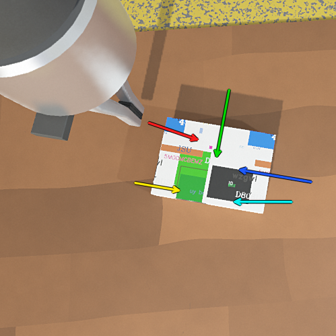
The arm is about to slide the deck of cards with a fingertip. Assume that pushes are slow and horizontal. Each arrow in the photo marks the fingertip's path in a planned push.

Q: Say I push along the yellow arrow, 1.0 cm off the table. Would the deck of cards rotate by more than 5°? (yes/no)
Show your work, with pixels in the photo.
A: The push goes from [135, 182] to [178, 190].
In the photo, it goes mostly right.
The center of mass is at [215, 165].
The push's line passes below the center of mass.
Pushing right, below the center of mass, turns it counterclockwise.
Answer: yes
